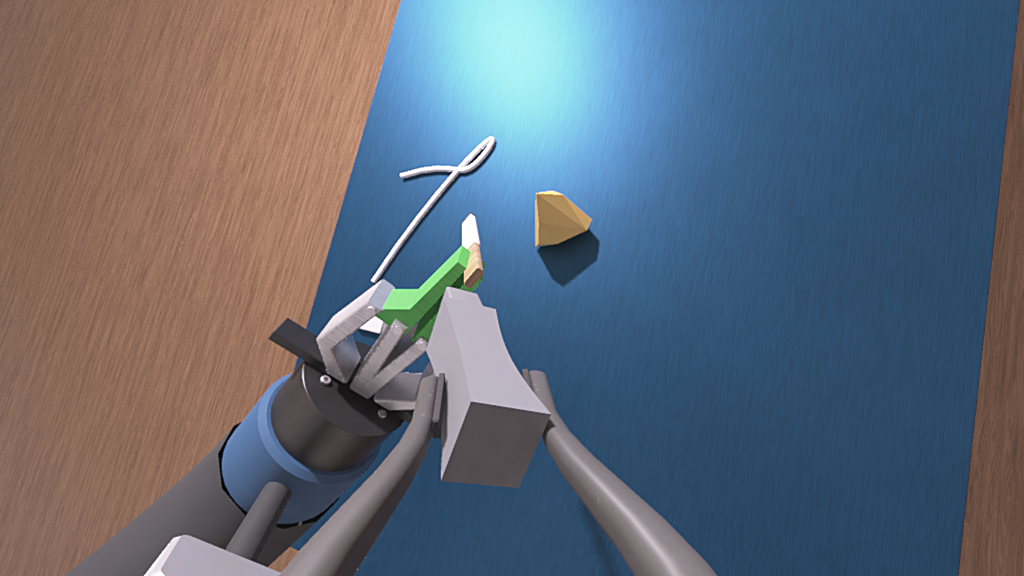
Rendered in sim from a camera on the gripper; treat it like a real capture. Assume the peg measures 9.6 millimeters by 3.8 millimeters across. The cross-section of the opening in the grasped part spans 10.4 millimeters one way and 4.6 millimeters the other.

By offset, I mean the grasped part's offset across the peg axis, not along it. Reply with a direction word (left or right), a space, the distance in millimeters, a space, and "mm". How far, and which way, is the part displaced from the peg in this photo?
left 7.6 mm
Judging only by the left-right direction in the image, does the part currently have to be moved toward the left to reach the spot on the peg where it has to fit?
No
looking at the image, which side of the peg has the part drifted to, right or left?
left
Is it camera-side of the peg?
No.
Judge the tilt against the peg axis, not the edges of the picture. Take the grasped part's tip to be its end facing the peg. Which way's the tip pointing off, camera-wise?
Toward the camera.
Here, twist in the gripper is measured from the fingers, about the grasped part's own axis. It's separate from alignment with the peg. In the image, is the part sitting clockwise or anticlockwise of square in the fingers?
clockwise
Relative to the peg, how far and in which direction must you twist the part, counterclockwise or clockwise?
Twist it 21° clockwise.
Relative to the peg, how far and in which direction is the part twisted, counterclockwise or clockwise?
It's twisted 21° counterclockwise.
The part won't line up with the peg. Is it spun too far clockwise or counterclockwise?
It's spun 21° too far counterclockwise.
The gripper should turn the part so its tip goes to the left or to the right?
So the tip goes to the right.
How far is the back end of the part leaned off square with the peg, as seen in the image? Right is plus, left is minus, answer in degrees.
8°
